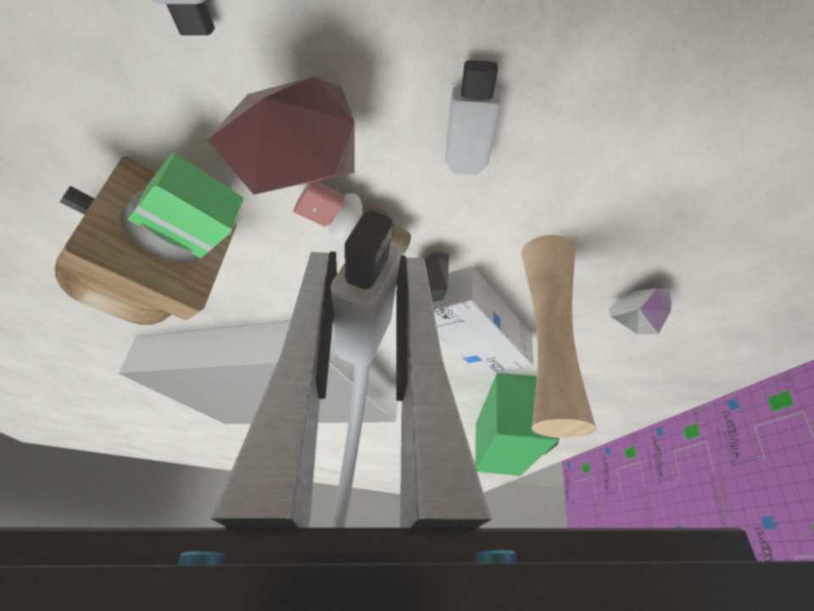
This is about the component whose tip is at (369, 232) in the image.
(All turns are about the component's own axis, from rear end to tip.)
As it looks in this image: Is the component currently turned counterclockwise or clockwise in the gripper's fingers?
Clockwise
